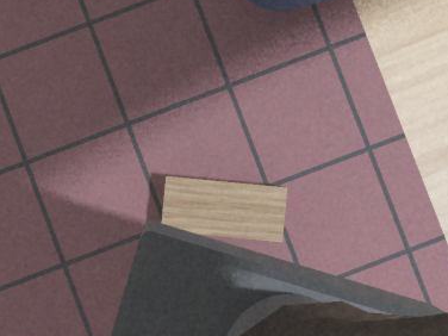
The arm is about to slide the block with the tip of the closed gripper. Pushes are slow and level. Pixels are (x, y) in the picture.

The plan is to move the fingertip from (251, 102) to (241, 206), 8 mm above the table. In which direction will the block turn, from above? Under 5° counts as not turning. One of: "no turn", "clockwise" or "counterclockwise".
clockwise
